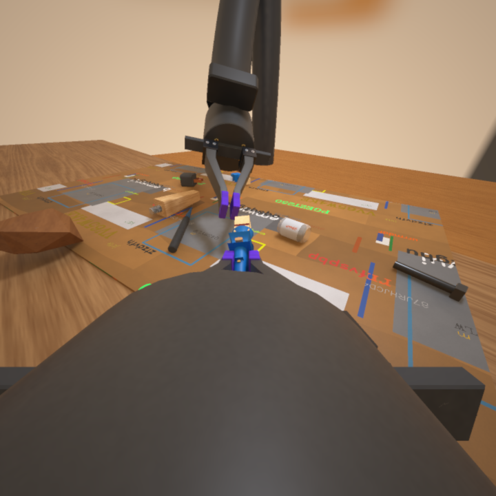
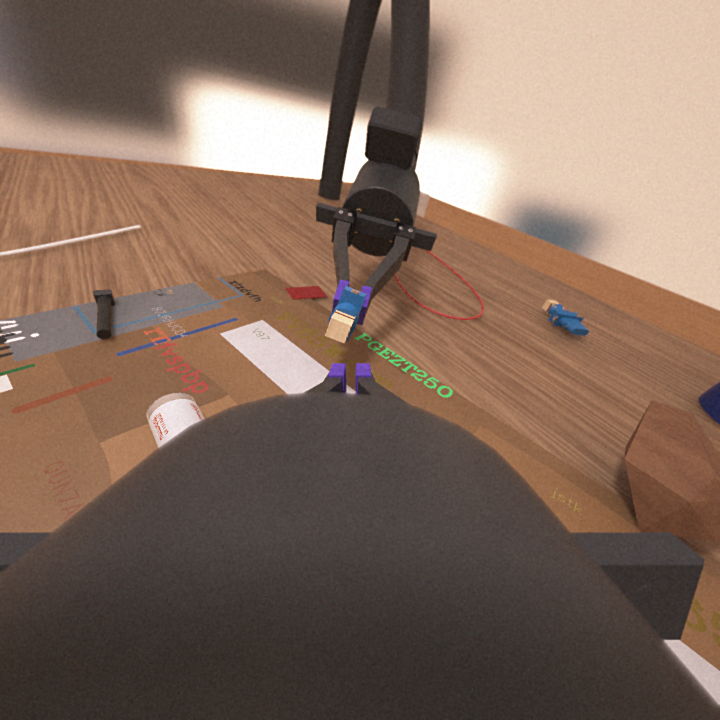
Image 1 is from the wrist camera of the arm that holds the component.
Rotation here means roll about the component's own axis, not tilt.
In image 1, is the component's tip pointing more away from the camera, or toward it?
Away
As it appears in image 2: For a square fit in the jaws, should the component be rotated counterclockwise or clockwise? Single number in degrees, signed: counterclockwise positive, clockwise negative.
7.4
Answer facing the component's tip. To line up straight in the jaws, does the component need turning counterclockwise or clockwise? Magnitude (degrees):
Counterclockwise, 7.4°
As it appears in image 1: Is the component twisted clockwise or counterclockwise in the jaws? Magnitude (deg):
Counterclockwise, 7.4°
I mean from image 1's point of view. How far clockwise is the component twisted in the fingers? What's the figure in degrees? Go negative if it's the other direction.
-7.4
